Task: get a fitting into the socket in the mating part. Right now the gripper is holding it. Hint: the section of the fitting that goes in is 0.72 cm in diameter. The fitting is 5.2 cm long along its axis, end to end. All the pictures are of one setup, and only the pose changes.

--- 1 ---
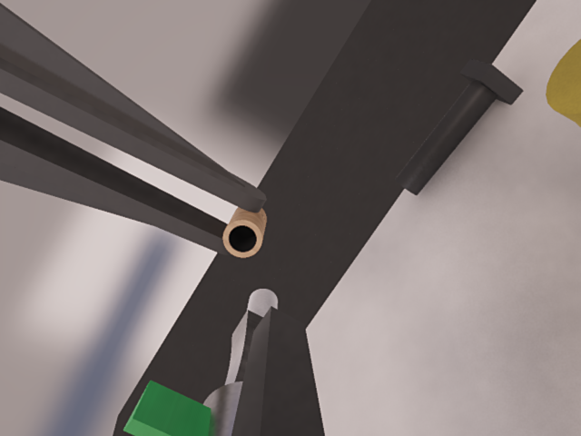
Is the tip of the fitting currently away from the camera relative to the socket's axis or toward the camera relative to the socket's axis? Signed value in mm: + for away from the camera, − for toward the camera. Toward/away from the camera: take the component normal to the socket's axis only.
7
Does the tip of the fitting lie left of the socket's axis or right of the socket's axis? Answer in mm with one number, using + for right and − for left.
9
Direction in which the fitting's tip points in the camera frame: [0.01, -0.31, 0.95]

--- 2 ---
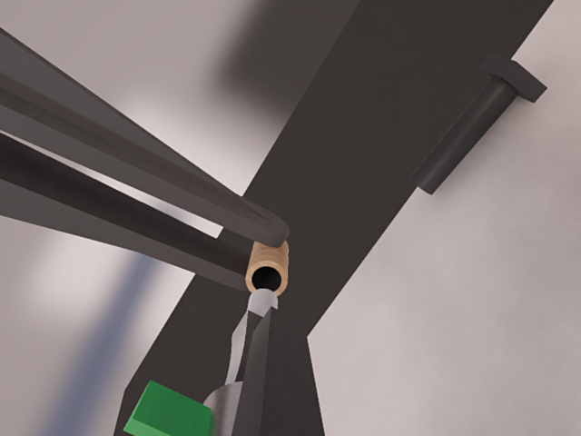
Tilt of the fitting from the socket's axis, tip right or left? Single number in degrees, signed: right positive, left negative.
0
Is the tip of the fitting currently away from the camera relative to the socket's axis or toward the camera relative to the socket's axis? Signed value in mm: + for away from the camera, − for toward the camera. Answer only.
0
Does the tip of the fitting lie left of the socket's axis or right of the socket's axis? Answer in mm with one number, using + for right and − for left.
0
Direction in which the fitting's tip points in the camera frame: [0.01, -0.31, 0.95]

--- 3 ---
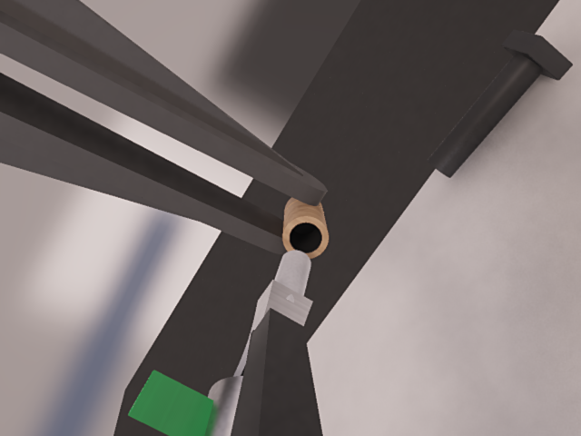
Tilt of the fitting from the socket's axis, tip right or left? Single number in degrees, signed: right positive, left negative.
11
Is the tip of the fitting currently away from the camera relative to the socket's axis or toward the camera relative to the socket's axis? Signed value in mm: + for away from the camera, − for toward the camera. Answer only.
3
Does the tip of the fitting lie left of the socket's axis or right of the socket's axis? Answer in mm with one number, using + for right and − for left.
-2
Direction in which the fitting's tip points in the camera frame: [0.19, -0.51, 0.84]

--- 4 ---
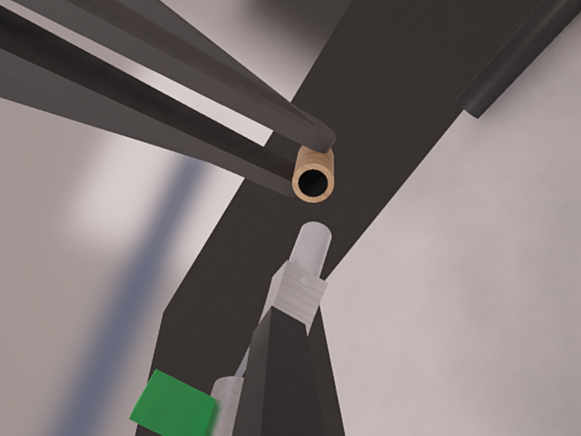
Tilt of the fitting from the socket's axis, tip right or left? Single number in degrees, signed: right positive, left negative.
11
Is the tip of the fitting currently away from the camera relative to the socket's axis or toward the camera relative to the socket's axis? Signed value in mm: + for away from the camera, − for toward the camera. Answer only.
2
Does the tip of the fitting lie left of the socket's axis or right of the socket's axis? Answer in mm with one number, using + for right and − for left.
2
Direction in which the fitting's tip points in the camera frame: [0.28, -0.67, 0.69]

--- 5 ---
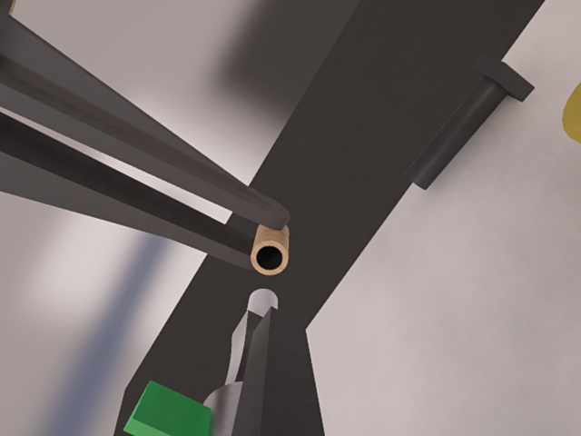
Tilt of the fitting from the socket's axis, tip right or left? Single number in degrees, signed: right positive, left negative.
0
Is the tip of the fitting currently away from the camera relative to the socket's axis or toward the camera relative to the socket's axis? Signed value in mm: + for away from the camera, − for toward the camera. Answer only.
0
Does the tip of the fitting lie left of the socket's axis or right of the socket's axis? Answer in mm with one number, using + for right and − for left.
0
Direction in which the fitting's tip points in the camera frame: [0.01, -0.31, 0.95]

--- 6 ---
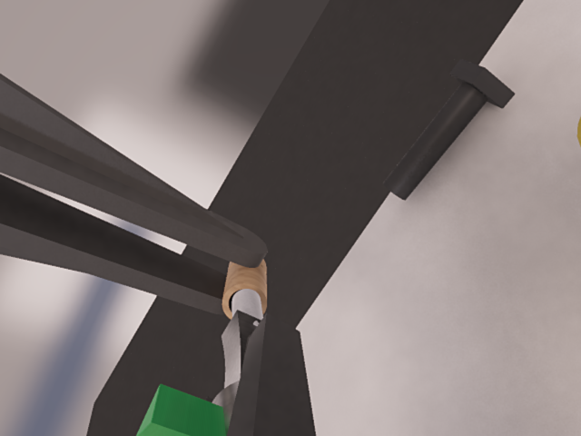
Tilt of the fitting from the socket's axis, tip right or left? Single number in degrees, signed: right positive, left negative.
-4
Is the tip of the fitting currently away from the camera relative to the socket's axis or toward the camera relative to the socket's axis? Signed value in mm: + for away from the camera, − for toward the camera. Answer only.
-2
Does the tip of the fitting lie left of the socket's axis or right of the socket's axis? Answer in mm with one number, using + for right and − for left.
0
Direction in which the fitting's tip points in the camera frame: [-0.13, -0.29, 0.95]

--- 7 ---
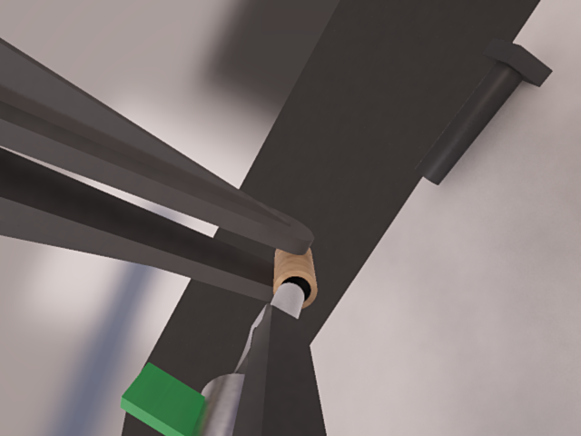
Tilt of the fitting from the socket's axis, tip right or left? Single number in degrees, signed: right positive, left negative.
12
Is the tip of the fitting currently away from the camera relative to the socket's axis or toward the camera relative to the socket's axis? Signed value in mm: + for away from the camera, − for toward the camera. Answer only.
-2
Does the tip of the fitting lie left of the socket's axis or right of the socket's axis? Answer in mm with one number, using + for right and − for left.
-1
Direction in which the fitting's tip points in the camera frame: [0.19, -0.31, 0.93]

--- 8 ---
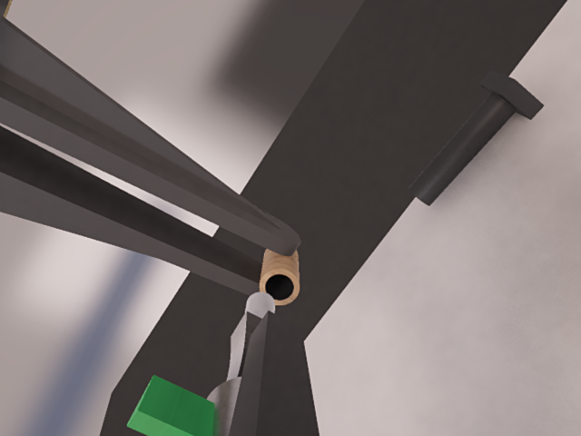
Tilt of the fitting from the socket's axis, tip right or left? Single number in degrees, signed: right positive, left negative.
-1
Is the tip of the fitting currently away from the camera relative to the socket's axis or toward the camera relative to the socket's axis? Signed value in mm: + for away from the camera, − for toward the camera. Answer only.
-2
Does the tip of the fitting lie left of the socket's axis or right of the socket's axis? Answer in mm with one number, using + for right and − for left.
-5
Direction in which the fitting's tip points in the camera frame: [-0.02, -0.26, 0.96]
